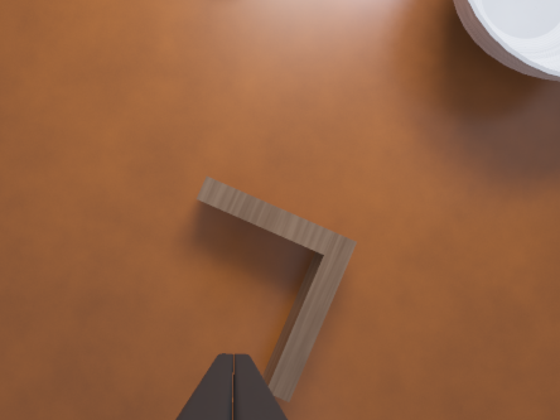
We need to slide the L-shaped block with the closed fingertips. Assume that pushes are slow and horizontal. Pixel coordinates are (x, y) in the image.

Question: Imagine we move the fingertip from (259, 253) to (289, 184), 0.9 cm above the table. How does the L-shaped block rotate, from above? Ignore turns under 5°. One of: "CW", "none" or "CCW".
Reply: CW
